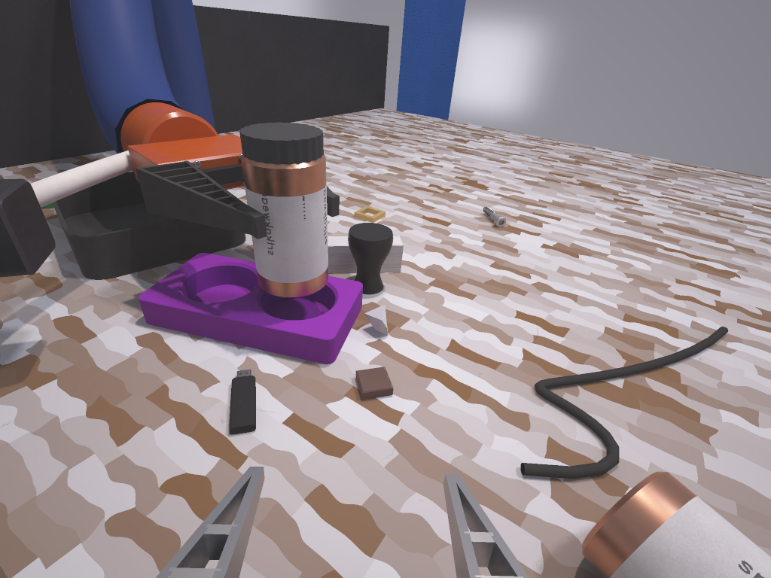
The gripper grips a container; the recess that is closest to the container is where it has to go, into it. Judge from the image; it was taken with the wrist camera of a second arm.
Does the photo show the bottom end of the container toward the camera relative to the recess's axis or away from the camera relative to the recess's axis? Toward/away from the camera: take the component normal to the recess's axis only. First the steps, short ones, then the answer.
Bottom at (294, 280), recess at (298, 296)
Gap along the axis ≈ 11.0 mm
Pushed straight in, it lands at (294, 293)
Its miss has a component of 2.6 px away from the camera
Scale that way ≈ 0.79 px/mm
Offset = 2.6 / 0.79 = 3.3 mm
Final answer: away

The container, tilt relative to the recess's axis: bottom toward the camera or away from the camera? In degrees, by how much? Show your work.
Bottom at (294, 280)
50 mm back along its center line: (288, 212)
If it were straight, that would be at (289, 211)
The difference has a component of 0.3 px toward the camera
At about 0.62 px/mm, that's 0.3 / 0.62 = 0.5 mm
Its rear end leans asin(0.5 / 50) = 1° that way, so its bottom points away from the camera
Final answer: 1° away

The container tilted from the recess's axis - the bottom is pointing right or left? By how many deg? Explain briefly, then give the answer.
Bottom at (294, 280)
50 mm back along its center line: (288, 212)
If it were straight, that would be at (289, 211)
The difference has a component of 1.2 px left
At about 1.65 px/mm, that's 1.2 / 1.65 = 0.7 mm
Its rear end leans asin(0.7 / 50) = 1° that way, so its bottom points right
Final answer: 1° right

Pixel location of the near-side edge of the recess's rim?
(299, 318)

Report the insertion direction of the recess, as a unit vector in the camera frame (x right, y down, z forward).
[-0.07, 0.84, 0.55]

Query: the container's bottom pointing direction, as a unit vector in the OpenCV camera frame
[-0.05, 0.83, 0.56]

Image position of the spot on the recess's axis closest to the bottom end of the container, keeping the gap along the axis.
(297, 282)
